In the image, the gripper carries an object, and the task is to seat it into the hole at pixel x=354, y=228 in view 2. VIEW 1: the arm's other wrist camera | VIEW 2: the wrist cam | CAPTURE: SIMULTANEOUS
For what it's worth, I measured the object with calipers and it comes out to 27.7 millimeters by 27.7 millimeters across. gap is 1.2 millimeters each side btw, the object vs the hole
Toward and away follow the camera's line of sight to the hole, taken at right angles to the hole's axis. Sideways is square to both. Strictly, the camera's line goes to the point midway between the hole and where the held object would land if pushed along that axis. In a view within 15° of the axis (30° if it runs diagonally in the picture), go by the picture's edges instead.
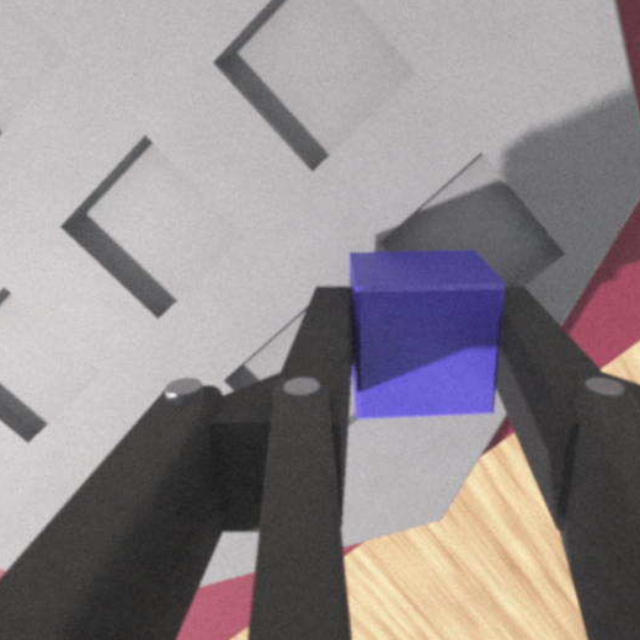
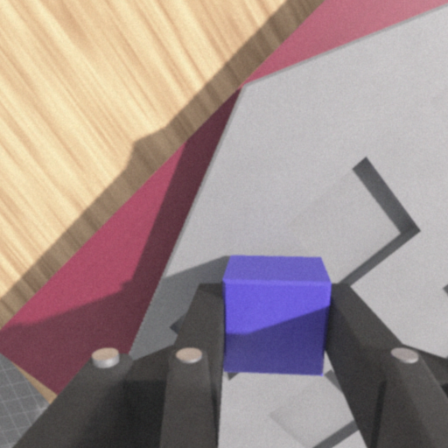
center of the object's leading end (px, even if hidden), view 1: (410, 308)
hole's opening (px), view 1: (308, 385)
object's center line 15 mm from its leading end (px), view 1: (420, 334)
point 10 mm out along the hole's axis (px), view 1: (303, 404)
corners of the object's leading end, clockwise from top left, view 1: (353, 255), (469, 252), (462, 358), (354, 361)
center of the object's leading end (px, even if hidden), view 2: (274, 296)
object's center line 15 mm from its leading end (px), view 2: (274, 315)
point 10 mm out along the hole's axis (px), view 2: (364, 237)
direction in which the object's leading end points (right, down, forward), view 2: [0.08, -0.36, 0.93]
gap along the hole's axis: 3.4 mm
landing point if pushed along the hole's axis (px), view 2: (272, 292)
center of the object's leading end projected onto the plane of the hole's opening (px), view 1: (409, 304)
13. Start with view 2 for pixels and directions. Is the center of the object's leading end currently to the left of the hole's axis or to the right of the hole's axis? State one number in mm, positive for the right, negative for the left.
-32.3
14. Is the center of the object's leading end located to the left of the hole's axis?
yes
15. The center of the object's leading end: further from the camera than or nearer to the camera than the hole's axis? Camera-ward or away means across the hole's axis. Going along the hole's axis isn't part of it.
further
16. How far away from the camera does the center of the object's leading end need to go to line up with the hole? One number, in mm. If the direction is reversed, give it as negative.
-4.6
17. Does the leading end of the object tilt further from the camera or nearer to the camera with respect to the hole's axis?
further
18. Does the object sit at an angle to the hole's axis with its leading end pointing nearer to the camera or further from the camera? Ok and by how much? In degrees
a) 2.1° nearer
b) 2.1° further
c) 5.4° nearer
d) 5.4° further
d
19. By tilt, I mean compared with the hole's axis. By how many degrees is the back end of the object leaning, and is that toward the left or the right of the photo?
3.8°, toward the left.
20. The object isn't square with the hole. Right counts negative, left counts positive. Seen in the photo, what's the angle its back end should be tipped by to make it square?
-3.8°
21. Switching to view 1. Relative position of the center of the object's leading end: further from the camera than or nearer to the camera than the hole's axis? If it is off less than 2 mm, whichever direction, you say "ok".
nearer
